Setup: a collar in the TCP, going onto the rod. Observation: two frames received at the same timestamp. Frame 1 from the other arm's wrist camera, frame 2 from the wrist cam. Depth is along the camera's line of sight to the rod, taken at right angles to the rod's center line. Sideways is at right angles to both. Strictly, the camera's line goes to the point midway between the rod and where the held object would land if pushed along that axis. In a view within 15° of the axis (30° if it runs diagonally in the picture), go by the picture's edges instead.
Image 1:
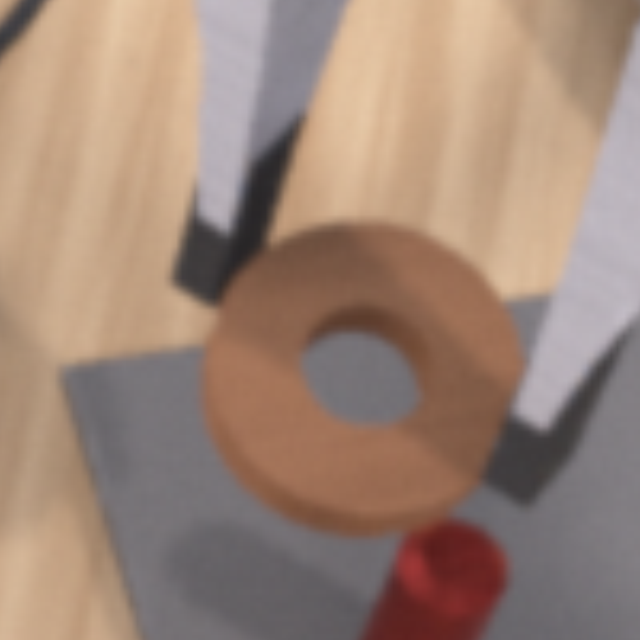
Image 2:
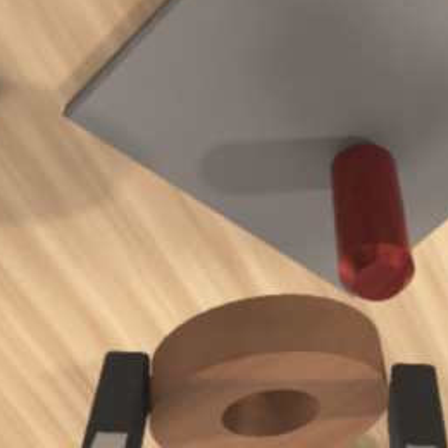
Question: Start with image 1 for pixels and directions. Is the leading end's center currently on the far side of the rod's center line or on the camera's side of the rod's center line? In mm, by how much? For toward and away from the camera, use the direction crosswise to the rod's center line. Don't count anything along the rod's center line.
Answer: 5.1 mm to the far side

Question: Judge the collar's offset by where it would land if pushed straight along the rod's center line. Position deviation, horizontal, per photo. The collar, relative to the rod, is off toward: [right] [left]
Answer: Left

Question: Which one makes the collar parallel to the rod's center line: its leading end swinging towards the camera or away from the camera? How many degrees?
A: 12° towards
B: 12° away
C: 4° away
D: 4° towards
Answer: A

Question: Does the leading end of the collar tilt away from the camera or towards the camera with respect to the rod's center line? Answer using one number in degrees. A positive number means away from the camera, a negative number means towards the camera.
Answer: 12
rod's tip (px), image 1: (458, 555)
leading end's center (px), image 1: (354, 392)
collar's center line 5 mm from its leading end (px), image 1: (362, 373)
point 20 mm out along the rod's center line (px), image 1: (506, 451)
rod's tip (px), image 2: (378, 282)
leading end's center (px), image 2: (266, 355)
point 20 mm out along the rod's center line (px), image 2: (395, 412)
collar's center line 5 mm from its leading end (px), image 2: (269, 395)
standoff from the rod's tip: 12.7 mm
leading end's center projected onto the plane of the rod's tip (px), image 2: (267, 278)
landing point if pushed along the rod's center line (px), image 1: (328, 458)
